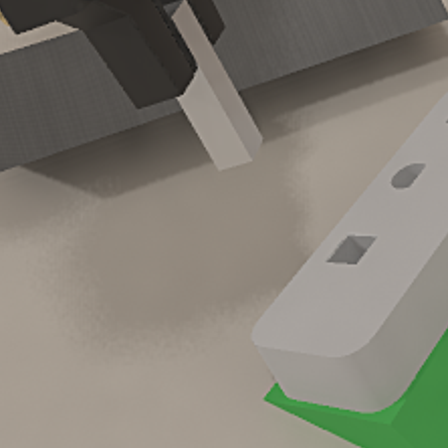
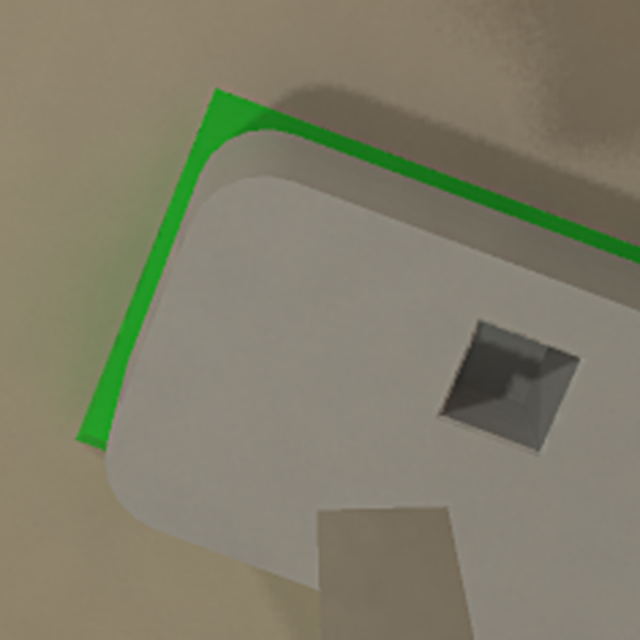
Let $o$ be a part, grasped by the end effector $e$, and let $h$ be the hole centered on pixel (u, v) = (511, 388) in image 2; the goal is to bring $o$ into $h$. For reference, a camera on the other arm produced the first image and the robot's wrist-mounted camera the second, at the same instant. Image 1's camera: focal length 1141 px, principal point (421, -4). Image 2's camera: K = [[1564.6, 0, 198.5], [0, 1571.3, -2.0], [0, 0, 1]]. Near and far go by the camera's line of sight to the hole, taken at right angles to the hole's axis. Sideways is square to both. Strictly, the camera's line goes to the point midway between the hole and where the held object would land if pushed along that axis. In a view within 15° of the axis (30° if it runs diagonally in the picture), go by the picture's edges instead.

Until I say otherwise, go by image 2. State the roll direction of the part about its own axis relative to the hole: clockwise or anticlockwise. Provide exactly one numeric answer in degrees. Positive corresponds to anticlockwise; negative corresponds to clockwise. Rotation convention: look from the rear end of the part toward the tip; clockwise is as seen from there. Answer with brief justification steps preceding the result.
Across its tip, its midline runs from (319, 570) to (449, 567)
Matched to the hole, that would run from (323, 546) to (445, 591)
So it's rolled about 24° anticlockwise
=> 24
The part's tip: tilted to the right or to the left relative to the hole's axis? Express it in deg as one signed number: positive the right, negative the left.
0
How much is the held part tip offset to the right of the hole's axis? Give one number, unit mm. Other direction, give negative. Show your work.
Tip at (384, 568), hole at (511, 388)
Gap along the axis ≈ 36.9 mm
Pushed straight in, it lands at (358, 335)
Its miss has a component of 137.1 px to the left
Scale that way ≈ 12.0 px/mm
Offset = 137.1 / 12.0 = 11.4 mm
=> -11.4
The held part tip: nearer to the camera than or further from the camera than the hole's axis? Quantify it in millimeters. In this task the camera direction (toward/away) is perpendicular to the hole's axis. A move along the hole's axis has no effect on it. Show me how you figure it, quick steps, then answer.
Image 2: tip at (384, 568), hole at (511, 388)
Image 1: tip at (241, 154), hole at (351, 248)
Let g be the gap along the axis, d the offset away from image 2's camera, and s the offset to the right in image 2
s ≈ -11.4 mm
In image 2 it looks 7.9 mm out along the axis: 0.42 g + 0.9 d + 0.09 s = 7.9
In image 1 it looks 27.3 mm out along the axis: 0.86 g - 0.16 d + 0.49 s = 27.3
Solving: g = 36.9 mm, d = -7.3 mm
=> Nearer, 7.3 mm
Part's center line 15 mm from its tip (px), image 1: (207, 94)
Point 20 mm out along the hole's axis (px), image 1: (313, 177)
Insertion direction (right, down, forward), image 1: [0.39, 0.84, 0.37]
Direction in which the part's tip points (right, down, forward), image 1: [0.39, 0.84, 0.37]
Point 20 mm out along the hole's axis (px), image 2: (550, 505)
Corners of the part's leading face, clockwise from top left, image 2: (316, 510), (447, 506), (451, 627), (322, 629)
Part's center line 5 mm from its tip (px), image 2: (389, 614)
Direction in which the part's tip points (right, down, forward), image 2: [0.06, -0.17, 0.98]
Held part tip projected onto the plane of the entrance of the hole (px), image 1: (318, 291)
